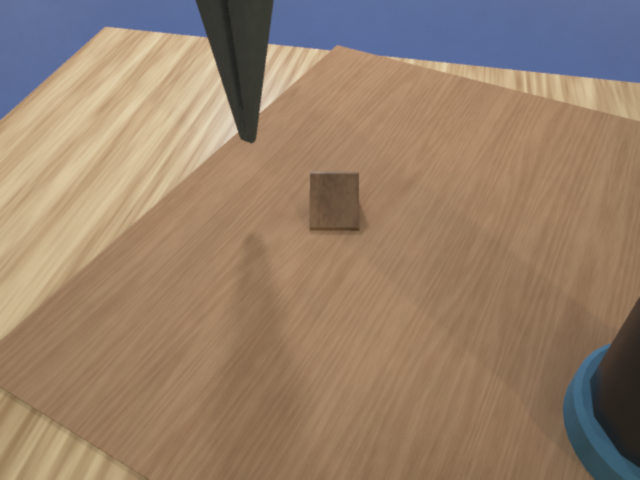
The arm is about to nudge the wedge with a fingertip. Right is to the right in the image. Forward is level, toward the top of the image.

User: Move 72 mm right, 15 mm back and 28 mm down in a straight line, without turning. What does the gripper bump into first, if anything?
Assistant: The wedge
